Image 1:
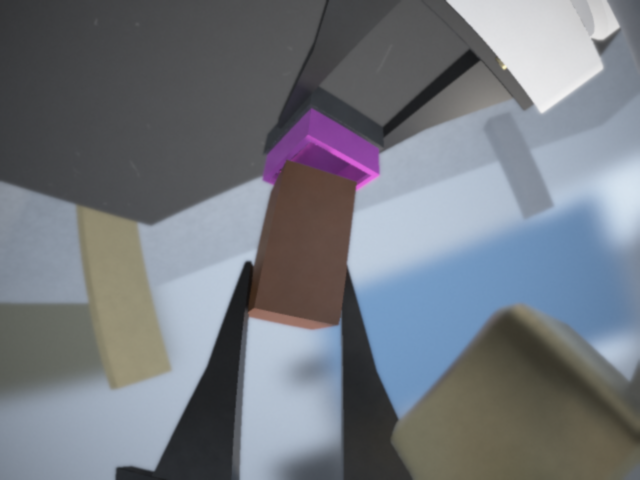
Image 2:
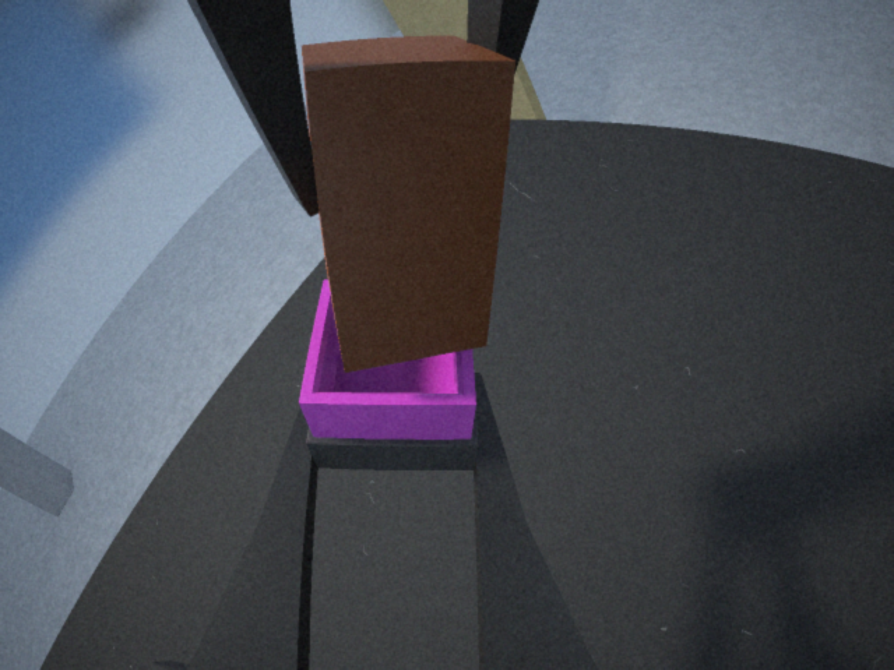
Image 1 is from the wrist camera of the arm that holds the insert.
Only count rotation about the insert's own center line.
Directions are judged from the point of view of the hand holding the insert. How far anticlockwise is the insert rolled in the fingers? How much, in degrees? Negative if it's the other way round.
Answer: -20
